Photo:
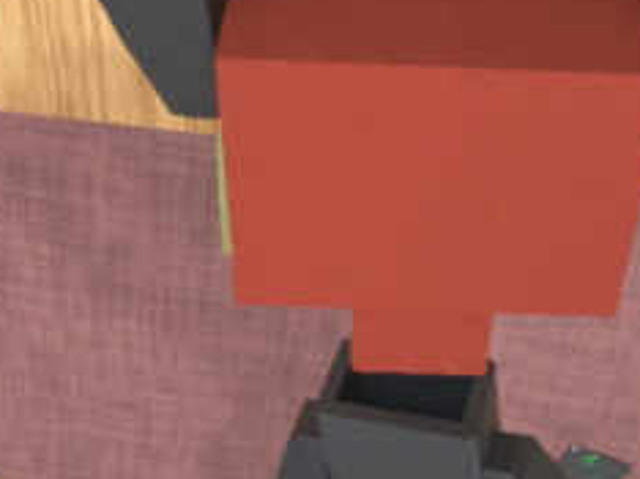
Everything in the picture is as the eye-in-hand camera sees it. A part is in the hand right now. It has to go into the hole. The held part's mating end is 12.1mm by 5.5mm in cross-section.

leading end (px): (418, 349)
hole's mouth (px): (405, 385)
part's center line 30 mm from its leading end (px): (435, 103)
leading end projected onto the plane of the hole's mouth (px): (424, 393)
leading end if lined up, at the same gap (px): (399, 341)

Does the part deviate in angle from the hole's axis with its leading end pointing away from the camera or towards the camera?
away

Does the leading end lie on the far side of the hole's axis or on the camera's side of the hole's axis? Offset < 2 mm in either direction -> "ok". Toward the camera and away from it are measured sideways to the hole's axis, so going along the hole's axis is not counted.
ok

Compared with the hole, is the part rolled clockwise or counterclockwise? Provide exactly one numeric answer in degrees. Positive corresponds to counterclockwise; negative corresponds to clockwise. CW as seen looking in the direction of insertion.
+15

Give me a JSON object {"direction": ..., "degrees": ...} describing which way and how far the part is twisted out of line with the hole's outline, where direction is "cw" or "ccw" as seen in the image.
{"direction": "ccw", "degrees": 15}

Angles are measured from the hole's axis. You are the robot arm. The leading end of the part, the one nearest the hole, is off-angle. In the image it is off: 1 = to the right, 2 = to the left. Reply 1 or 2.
2

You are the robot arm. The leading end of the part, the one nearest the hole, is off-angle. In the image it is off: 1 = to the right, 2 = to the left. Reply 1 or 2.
2

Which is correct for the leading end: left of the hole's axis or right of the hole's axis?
right
